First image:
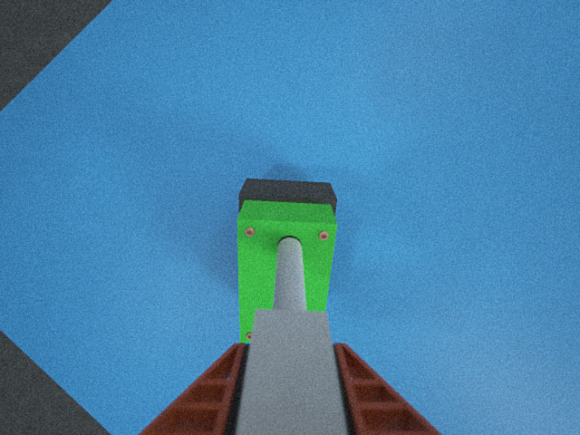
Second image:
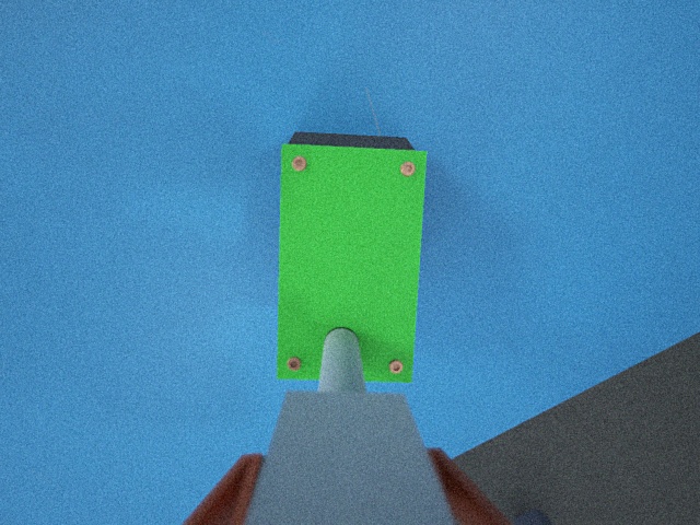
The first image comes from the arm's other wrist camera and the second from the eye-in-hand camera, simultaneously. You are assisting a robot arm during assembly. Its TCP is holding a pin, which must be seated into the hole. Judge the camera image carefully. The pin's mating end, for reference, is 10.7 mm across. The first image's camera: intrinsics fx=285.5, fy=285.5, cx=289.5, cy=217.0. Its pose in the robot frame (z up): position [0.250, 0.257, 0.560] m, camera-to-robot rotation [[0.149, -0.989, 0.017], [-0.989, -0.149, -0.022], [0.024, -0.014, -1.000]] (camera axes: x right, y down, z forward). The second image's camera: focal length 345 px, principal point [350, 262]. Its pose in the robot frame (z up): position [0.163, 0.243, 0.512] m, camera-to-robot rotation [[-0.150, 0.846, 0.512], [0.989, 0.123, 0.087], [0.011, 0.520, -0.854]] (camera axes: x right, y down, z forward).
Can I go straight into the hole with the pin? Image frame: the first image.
Yes. It's lined up and straight, so slide it straight in.
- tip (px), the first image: [289, 248]
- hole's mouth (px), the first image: [289, 246]
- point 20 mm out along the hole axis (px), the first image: [289, 273]
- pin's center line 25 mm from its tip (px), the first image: [289, 283]
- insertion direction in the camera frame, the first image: [0.00, -0.41, 0.91]
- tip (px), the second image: [341, 345]
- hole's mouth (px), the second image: [341, 343]
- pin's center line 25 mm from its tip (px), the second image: [342, 381]
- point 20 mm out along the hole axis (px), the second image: [342, 370]
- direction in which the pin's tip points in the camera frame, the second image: [-0.03, -0.11, 0.99]
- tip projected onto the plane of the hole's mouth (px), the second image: [341, 343]
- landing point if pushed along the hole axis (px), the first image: [289, 246]
